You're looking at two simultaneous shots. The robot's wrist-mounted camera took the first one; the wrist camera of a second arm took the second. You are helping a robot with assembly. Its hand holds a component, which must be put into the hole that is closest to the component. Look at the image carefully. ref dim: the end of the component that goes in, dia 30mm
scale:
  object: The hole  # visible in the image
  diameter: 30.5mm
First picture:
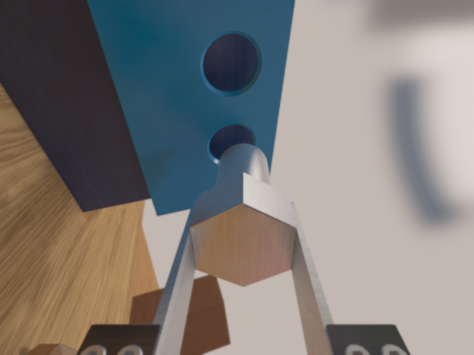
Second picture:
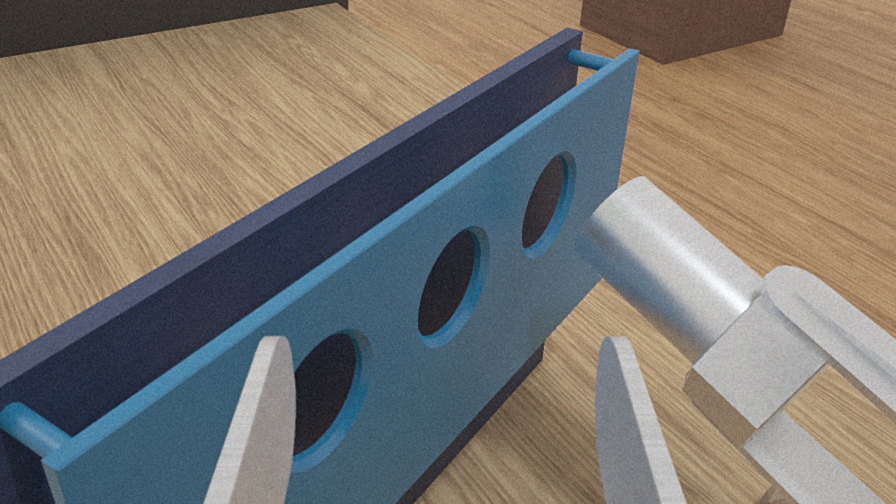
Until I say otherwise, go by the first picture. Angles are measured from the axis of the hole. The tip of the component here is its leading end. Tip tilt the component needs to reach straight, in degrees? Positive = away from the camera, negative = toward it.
-19°

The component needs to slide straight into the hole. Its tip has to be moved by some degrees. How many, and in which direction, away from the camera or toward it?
19 degrees, toward the camera.

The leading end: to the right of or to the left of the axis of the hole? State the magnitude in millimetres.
1.1 mm right

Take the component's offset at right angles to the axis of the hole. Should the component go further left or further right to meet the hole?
left

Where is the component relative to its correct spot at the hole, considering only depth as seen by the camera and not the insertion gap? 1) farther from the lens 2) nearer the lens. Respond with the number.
1

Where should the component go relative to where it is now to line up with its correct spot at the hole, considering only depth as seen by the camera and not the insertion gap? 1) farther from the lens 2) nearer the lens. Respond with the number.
2

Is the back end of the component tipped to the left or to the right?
left
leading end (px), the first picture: (243, 165)
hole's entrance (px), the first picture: (231, 145)
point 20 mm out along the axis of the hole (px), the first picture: (240, 164)
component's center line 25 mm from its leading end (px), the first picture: (243, 187)
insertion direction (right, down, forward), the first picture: [-0.31, -0.66, 0.68]
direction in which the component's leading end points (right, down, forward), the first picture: [0.00, -0.51, 0.86]
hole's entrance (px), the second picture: (550, 205)
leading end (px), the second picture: (611, 216)
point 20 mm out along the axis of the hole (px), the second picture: (610, 226)
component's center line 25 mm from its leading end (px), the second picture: (674, 273)
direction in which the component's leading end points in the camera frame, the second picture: [-0.64, -0.66, 0.39]
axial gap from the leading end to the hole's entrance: 19.0 mm
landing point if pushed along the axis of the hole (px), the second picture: (554, 196)
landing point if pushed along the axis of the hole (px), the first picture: (234, 148)
